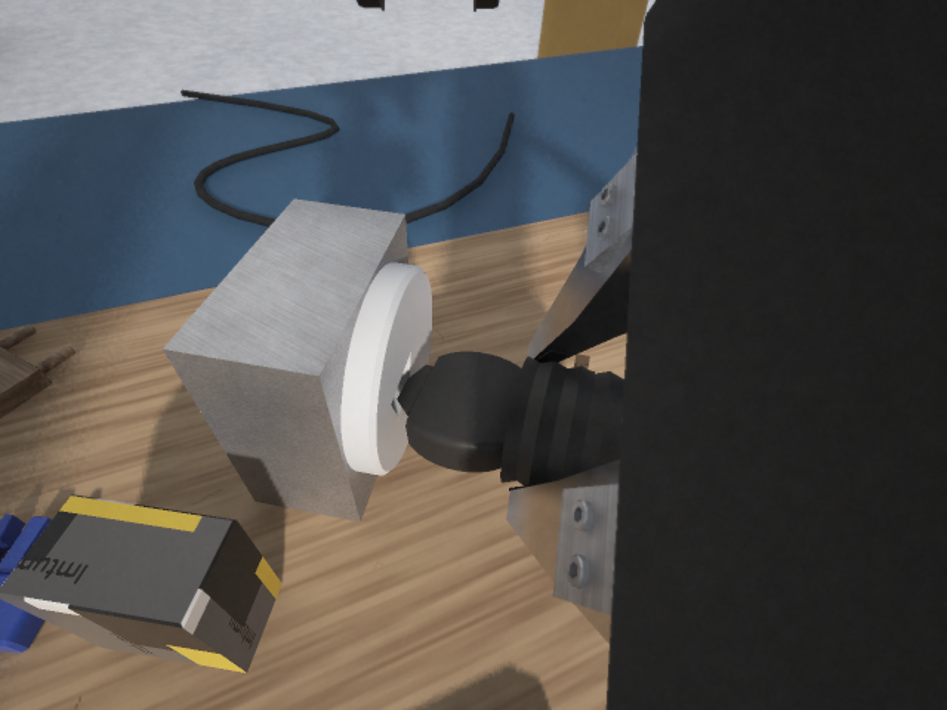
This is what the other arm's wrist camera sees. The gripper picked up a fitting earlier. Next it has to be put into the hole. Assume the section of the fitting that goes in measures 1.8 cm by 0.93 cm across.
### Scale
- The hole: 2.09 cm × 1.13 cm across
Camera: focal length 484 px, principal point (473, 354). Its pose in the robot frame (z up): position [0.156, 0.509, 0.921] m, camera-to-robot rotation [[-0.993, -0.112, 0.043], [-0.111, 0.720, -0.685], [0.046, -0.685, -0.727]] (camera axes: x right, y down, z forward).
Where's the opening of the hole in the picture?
(402, 389)

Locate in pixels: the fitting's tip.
(403, 393)

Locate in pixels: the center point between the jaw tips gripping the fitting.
(525, 427)

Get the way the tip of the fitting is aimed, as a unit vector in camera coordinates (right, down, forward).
[-0.96, -0.18, 0.22]

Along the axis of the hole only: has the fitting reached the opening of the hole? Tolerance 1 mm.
yes

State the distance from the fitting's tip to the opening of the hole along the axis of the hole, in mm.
0.8

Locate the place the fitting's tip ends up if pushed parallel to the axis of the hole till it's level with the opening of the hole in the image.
(400, 393)

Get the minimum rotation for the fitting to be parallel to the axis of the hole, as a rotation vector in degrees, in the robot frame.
[0, -5, 6]

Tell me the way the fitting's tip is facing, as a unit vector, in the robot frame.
[0.98, -0.17, -0.08]

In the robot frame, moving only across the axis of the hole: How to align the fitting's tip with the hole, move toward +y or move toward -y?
-y

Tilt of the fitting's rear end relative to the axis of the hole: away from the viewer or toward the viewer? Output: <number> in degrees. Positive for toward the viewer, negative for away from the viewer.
7

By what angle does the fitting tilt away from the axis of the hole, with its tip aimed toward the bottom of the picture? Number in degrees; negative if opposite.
-2

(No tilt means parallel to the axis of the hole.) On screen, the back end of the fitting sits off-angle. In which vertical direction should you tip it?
Up

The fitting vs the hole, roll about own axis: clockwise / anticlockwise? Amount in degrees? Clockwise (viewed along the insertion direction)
2 degrees clockwise

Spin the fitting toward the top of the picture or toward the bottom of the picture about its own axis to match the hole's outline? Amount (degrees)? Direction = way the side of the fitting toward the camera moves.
2 degrees down

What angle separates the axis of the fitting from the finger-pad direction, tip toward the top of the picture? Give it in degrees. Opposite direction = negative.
5
